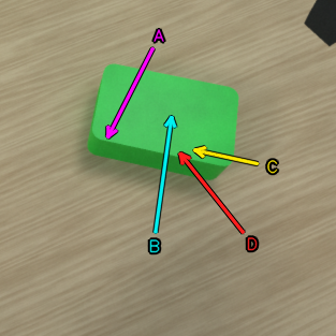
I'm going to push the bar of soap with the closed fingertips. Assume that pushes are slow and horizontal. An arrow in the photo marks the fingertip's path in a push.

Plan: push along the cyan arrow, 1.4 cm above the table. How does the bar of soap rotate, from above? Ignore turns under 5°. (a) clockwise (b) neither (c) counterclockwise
c
